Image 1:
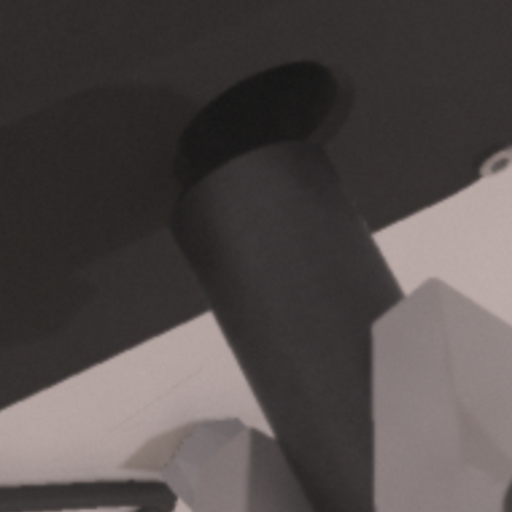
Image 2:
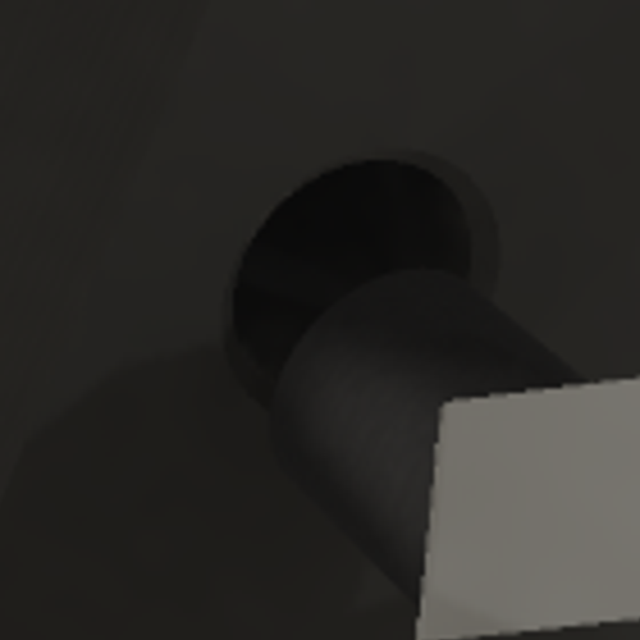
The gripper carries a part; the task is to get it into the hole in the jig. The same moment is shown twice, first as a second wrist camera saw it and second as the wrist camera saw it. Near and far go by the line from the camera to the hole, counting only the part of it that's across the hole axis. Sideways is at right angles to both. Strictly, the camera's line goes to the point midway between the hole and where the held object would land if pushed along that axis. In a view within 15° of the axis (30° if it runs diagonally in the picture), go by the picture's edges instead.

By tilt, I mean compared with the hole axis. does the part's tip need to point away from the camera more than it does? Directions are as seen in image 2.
yes
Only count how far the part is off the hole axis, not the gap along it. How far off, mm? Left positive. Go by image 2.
4 mm
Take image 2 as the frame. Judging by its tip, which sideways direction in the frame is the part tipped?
Left
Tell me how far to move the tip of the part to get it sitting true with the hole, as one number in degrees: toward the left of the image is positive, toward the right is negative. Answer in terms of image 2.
-2.7°
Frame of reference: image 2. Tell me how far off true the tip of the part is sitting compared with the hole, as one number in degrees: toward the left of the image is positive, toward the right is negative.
2.7°
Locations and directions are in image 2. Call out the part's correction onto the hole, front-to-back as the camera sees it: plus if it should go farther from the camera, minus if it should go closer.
-3 mm
